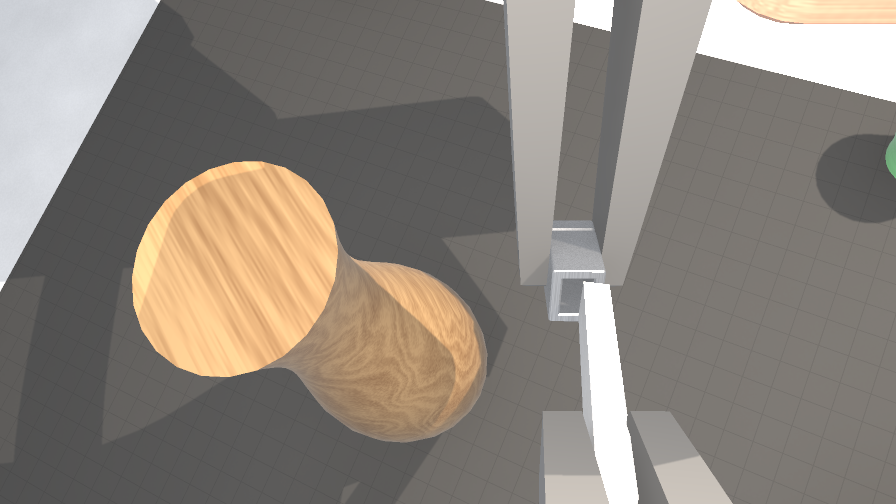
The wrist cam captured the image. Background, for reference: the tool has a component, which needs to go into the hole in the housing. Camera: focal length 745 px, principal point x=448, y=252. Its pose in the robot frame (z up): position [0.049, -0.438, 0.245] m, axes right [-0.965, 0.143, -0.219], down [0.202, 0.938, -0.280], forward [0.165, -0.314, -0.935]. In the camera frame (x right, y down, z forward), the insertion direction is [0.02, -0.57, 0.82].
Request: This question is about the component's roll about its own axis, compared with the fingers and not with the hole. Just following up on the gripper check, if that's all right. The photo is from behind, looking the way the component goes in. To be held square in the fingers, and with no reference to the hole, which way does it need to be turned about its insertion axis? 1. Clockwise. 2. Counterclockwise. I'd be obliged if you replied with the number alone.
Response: 2
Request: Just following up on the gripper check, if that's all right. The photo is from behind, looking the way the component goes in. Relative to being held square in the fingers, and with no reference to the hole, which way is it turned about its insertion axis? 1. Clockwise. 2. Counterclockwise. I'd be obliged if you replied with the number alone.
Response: 1
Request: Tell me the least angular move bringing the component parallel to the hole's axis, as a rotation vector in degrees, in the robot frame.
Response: [-12, -2, 3]
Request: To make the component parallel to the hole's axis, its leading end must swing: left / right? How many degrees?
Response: Left, 4°
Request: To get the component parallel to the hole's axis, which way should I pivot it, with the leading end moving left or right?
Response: Left
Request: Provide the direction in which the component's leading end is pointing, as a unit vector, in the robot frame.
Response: [-0.06, -0.64, -0.76]
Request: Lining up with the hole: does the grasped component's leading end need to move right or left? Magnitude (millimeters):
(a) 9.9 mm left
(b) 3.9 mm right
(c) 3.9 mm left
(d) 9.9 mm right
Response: c
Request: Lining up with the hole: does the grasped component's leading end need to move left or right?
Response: Left
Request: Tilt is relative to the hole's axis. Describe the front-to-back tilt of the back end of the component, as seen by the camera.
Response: Leaning toward the camera
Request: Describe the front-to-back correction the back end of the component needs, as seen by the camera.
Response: Leaning away from the camera
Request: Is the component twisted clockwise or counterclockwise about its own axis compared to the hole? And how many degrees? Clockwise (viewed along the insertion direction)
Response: Clockwise, 3°
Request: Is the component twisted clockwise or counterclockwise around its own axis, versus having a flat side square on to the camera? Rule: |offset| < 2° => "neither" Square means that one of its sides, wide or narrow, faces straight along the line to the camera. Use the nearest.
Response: Clockwise
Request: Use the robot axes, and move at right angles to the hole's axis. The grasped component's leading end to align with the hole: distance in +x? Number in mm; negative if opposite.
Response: 3.9
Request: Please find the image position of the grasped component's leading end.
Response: x=593, y=300
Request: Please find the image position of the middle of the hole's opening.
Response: x=576, y=297
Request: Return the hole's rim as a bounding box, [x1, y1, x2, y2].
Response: [559, 279, 594, 314]
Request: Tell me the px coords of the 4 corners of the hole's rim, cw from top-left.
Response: x=563, y=279, x=594, y=279, x=589, y=314, x=559, y=313
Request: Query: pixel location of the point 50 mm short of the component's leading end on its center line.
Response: x=604, y=424
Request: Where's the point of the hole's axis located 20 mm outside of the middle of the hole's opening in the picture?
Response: x=587, y=351
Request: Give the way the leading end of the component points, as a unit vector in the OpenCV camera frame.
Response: [0.14, -0.40, 0.91]
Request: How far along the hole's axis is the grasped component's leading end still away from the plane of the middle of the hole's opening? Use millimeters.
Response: 1.4 mm
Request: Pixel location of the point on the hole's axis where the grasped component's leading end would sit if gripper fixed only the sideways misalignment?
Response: x=577, y=300
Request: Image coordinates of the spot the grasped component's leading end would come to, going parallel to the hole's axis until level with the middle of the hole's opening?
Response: x=593, y=296
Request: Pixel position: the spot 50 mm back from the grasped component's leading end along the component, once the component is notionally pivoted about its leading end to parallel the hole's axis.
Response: x=630, y=462
